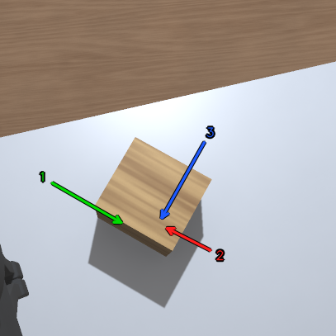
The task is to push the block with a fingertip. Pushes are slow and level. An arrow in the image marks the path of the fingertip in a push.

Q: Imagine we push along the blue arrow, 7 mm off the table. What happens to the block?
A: It slides, and turns clockwise by about 45° (seen from above).
